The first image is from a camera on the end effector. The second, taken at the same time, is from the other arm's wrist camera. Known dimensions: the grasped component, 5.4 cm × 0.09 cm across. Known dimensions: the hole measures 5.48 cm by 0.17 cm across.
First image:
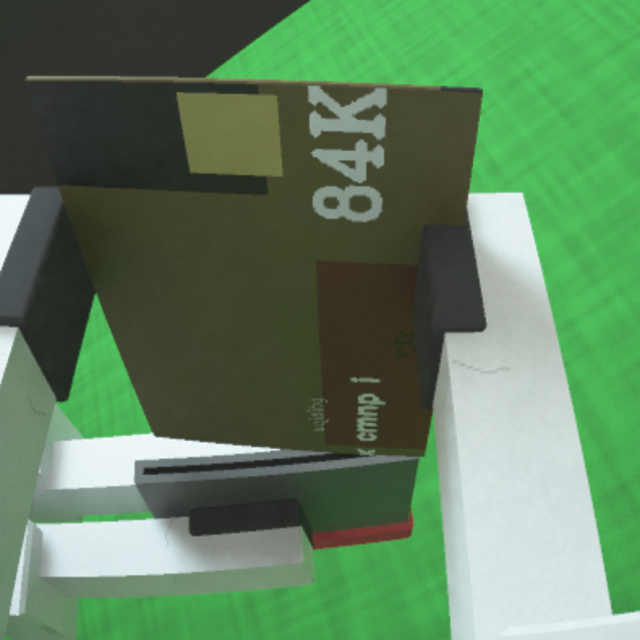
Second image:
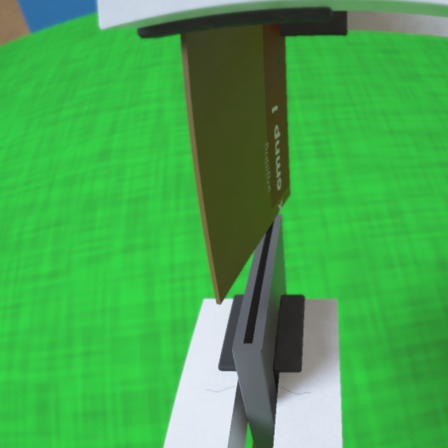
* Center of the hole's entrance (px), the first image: (275, 462)
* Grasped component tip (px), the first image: (286, 448)
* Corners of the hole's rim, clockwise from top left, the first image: (146, 467), (404, 444), (406, 451), (145, 474)
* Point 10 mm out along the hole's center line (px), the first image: (271, 439)
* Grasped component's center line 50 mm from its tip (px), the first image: (264, 287)
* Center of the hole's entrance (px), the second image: (262, 264)
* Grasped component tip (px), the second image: (261, 236)
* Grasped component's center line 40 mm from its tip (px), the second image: (249, 61)
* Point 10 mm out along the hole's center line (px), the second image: (258, 226)
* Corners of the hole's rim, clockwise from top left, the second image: (269, 217), (275, 217), (252, 341), (243, 341)
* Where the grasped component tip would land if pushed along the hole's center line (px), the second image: (263, 258)
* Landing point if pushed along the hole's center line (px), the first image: (288, 461)

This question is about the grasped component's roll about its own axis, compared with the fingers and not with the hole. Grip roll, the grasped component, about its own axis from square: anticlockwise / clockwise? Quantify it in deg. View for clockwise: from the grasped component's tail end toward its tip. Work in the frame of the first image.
Clockwise, 4°

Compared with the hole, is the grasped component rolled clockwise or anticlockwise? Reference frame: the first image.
Clockwise

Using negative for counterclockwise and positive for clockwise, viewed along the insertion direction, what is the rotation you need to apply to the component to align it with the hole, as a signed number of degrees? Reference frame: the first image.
-11°

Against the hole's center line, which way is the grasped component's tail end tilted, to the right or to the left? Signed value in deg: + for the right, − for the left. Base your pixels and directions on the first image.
0
